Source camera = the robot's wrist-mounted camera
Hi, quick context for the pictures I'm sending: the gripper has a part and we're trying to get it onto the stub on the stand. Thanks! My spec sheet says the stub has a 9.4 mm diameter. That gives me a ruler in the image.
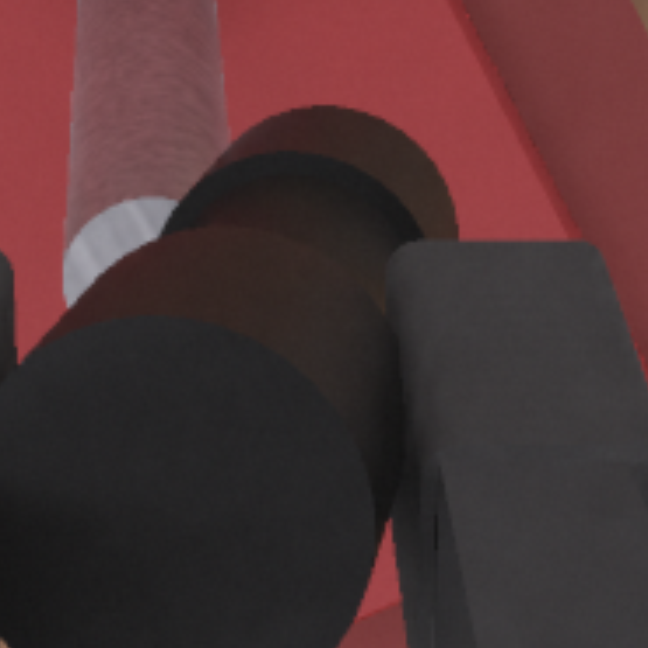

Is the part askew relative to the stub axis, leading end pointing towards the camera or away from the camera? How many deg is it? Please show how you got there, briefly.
Leading end at (326, 235)
30 mm back along its center line: (235, 395)
If it were straight, that would be at (380, 542)
The difference has a component of 144.9 px towards the camera
At about 21.78 px/mm, that's 144.9 / 21.78 = 6.7 mm
Its rear end leans asin(6.7 / 30) = 13° that way, so its leading end points away from the camera
Answer: away, 13°

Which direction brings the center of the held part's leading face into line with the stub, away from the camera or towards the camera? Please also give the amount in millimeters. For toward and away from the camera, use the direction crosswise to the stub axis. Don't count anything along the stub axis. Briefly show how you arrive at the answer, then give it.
Leading end at (326, 235), stub at (152, 280)
Gap along the axis ≈ 1.9 mm
Pushed straight on, it lands at (324, 219)
Its miss has a component of 43.9 px towards the camera
Scale that way ≈ 17.43 px/mm
Offset = 43.9 / 17.43 = 2.5 mm
Answer: away, 2.5 mm

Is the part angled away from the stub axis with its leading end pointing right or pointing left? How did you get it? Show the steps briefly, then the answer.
Leading end at (326, 235)
30 mm back along its center line: (235, 395)
If it were straight, that would be at (380, 542)
The difference has a component of 130.8 px left
At about 24.94 px/mm, that's 130.8 / 24.94 = 5.2 mm
Its rear end leans asin(5.2 / 30) = 10° that way, so its leading end points right
Answer: right
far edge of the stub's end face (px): (161, 359)
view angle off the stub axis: 25°
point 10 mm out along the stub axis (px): (154, 368)
